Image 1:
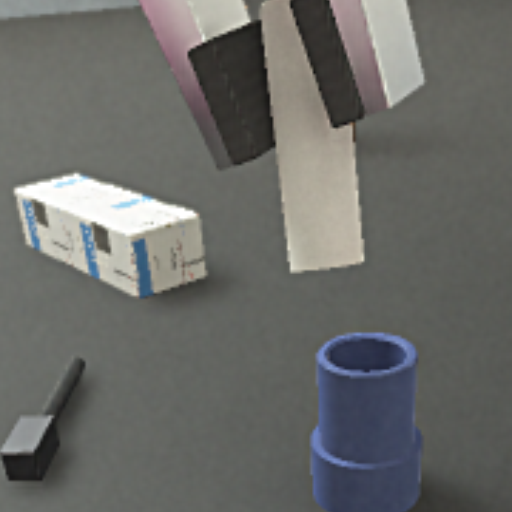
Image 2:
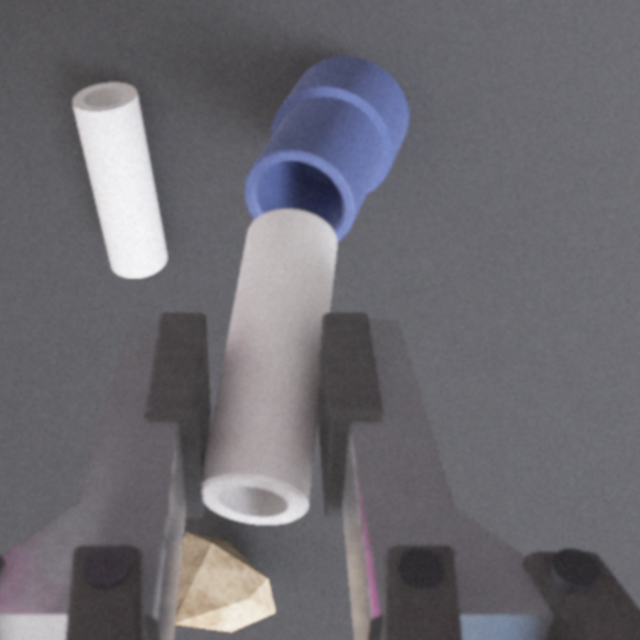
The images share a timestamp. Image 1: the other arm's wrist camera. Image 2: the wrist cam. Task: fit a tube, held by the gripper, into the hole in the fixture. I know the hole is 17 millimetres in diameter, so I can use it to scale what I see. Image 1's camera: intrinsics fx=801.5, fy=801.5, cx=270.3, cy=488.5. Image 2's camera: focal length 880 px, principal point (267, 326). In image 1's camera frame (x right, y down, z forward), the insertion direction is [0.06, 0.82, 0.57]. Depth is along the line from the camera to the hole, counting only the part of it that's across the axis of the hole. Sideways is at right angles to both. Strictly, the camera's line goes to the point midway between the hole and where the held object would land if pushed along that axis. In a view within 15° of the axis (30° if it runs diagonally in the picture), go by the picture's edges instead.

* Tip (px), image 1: (327, 265)
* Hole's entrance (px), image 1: (367, 352)
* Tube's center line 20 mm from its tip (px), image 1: (315, 157)
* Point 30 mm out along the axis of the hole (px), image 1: (368, 211)
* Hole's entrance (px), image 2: (298, 202)
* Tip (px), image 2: (292, 240)
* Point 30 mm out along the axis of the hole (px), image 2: (241, 301)
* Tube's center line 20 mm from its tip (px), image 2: (277, 340)
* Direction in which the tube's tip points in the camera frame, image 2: [0.13, -0.80, 0.58]
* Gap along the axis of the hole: 20.8 mm
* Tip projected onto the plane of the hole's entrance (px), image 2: (328, 175)
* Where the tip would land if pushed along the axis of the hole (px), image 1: (329, 361)
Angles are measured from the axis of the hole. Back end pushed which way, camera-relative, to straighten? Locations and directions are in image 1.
Toward the camera.
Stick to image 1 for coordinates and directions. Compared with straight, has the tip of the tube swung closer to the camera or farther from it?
closer
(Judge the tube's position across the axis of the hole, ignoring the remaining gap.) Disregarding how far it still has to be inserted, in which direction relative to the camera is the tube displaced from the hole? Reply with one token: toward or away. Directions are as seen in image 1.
toward
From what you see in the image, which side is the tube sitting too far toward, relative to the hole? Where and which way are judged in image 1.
The left
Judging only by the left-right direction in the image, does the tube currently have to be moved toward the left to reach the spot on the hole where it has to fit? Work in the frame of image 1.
No
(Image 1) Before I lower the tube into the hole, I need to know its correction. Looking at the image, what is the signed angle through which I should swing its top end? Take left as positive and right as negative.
-5°
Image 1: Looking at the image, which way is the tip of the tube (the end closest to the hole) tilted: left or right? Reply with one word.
right
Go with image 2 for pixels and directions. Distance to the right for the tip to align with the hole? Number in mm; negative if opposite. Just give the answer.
-2.4
